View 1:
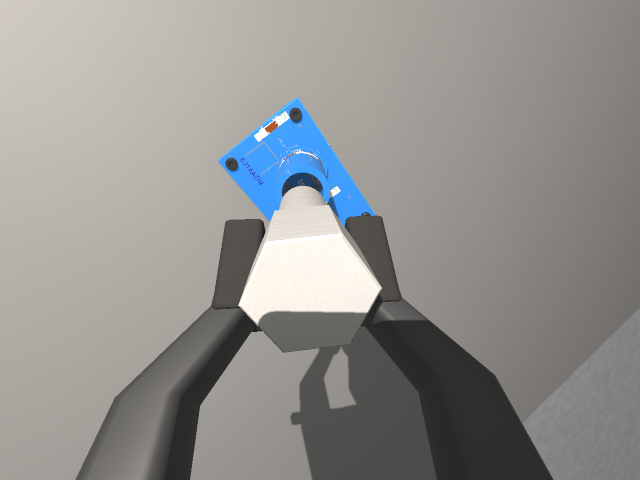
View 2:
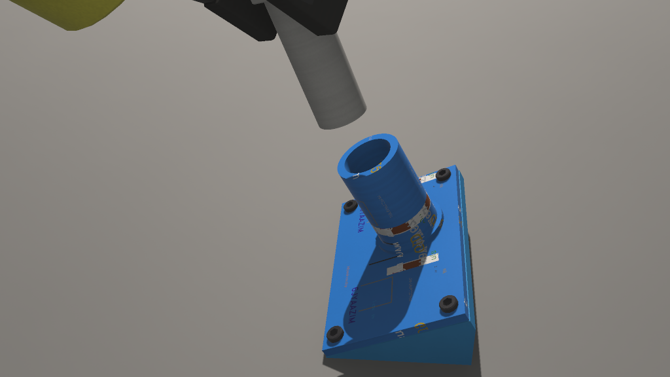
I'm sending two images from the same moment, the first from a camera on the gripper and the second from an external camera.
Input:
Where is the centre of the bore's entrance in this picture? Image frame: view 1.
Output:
(302, 193)

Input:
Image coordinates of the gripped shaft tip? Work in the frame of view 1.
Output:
(303, 209)

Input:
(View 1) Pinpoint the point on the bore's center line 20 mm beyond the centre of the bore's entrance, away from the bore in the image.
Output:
(303, 208)

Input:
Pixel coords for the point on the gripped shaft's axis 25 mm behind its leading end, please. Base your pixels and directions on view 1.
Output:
(304, 225)

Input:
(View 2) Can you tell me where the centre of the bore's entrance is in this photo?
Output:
(367, 155)

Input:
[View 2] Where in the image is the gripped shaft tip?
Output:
(342, 115)

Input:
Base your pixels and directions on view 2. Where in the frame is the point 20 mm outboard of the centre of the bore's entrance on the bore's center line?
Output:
(343, 115)

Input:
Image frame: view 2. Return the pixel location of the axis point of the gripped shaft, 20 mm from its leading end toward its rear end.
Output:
(322, 67)

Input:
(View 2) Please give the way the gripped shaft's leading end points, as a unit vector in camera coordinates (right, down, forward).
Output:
[0.37, 0.81, 0.45]

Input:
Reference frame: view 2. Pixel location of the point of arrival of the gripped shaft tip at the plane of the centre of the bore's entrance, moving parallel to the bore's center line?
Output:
(366, 156)

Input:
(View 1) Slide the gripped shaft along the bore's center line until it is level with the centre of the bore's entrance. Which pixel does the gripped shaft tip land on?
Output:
(302, 193)

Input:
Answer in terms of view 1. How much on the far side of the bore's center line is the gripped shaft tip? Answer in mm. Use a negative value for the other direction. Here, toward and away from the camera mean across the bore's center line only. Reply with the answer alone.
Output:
+0.2

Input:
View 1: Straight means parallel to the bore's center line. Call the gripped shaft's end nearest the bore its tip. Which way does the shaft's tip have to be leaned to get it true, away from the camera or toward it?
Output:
Toward

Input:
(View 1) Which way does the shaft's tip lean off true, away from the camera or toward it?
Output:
Away

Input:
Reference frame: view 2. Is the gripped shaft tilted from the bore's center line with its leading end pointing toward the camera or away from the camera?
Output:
Toward

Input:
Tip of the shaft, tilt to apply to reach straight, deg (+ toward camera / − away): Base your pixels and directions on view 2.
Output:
-4.9°
